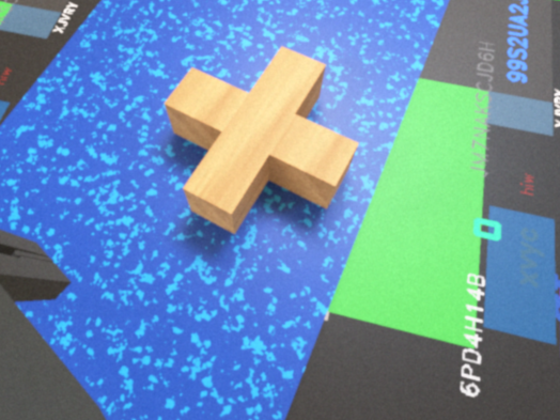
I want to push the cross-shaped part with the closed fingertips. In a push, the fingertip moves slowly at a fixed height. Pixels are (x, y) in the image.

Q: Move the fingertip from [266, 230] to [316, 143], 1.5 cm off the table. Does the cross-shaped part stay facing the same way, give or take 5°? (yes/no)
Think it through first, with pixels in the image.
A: In the image, it goes mostly up.
The center of mass is at [258, 137].
The push's line passes right of the center of mass.
Pushing up, right of the center of mass, turns it counterclockwise.
Answer: no
